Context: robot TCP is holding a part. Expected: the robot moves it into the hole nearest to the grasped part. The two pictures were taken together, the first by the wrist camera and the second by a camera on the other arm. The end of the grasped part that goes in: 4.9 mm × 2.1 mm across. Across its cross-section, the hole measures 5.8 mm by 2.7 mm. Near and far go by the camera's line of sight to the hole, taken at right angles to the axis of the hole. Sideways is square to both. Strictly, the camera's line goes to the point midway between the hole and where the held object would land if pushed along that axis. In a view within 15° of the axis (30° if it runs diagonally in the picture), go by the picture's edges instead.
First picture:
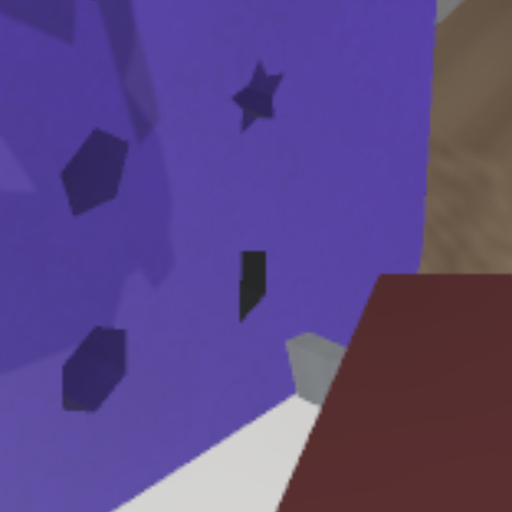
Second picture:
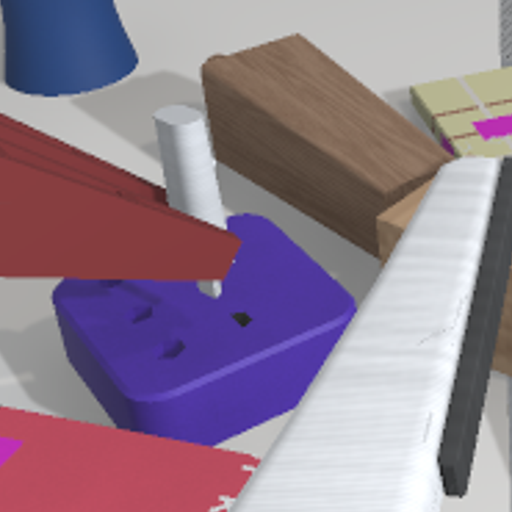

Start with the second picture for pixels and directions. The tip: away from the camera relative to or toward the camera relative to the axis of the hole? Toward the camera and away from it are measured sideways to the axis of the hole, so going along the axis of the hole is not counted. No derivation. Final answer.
toward

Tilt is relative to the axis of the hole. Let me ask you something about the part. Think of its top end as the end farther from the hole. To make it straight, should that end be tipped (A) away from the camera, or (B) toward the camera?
B

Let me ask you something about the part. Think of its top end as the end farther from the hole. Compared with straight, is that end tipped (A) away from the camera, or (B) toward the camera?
A

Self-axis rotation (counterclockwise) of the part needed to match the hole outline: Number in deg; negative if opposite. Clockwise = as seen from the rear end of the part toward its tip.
-14

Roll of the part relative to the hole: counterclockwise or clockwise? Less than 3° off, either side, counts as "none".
counterclockwise
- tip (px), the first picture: (301, 358)
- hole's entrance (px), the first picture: (253, 280)
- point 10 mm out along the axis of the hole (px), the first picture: (362, 332)
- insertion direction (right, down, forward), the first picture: [-0.79, -0.22, 0.57]
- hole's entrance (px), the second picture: (242, 318)
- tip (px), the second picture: (212, 292)
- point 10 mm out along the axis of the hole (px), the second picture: (235, 277)
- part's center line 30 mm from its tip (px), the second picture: (185, 155)
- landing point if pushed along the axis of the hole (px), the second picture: (218, 328)
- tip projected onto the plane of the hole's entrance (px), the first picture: (203, 310)

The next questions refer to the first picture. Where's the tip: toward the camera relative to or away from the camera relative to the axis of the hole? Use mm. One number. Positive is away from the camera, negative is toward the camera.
-4
